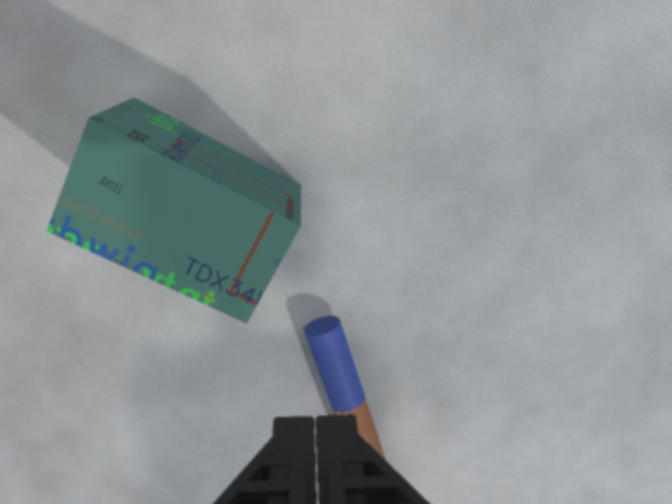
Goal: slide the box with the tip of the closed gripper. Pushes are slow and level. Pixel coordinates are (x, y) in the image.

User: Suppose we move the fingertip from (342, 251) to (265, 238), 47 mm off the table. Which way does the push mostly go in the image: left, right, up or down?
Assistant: left

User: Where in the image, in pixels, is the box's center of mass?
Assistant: (187, 205)

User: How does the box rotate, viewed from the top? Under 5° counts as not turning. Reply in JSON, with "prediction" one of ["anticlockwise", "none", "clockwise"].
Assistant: {"prediction": "none"}
